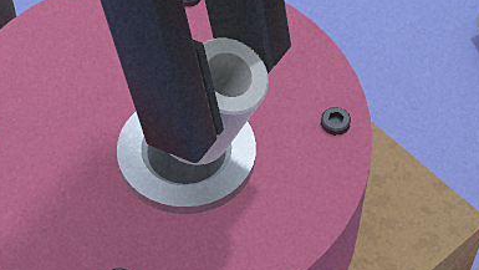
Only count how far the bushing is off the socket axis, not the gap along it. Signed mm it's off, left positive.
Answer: -1.7 mm
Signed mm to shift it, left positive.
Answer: 1.7 mm
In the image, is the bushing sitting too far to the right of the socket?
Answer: Yes
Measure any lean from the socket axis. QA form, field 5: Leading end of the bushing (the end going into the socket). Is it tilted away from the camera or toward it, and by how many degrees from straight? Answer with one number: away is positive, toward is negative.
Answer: 13°
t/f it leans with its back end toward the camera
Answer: true
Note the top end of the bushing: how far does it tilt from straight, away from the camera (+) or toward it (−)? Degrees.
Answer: -13°
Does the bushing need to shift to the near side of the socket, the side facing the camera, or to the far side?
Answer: far
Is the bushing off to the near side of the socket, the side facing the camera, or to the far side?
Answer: near
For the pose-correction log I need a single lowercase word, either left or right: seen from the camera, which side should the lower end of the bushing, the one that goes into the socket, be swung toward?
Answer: right
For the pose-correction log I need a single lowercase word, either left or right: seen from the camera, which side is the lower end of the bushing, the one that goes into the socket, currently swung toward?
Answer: left
